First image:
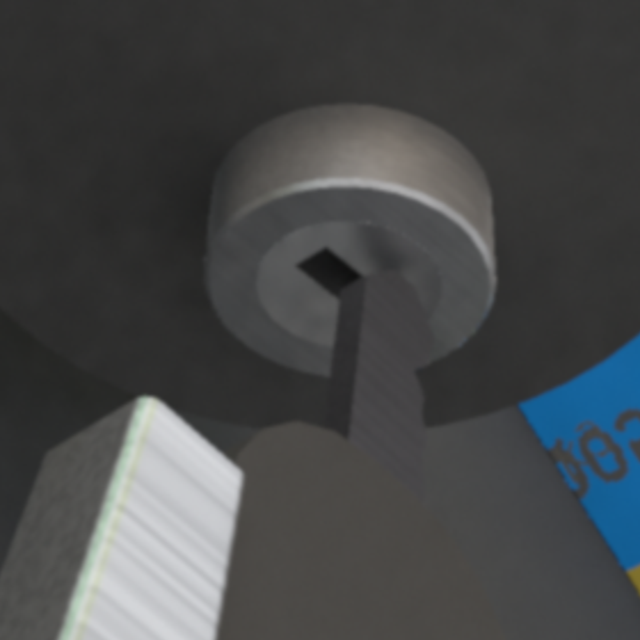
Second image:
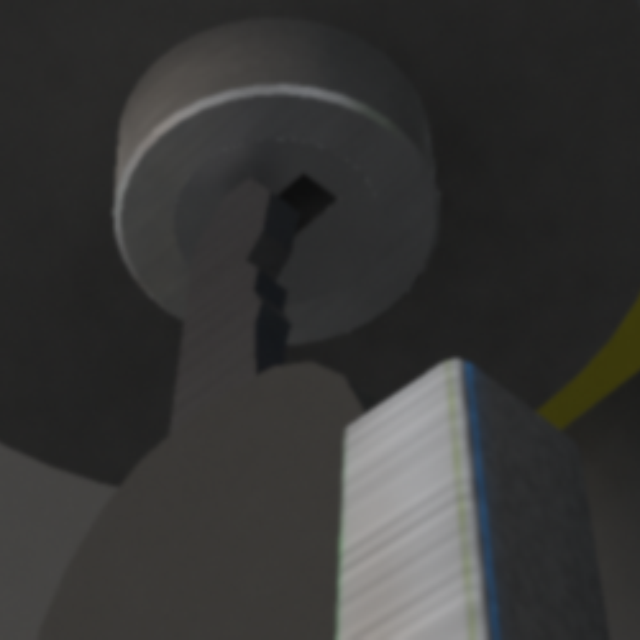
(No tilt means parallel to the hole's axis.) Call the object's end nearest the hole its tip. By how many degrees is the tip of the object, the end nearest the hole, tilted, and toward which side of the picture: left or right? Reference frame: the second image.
5° to the right
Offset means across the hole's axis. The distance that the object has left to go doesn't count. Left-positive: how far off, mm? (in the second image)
1.6 mm
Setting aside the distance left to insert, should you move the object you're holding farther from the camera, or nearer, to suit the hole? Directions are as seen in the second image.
Farther
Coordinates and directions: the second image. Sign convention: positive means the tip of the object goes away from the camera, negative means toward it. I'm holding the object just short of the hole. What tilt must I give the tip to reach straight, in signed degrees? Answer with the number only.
4
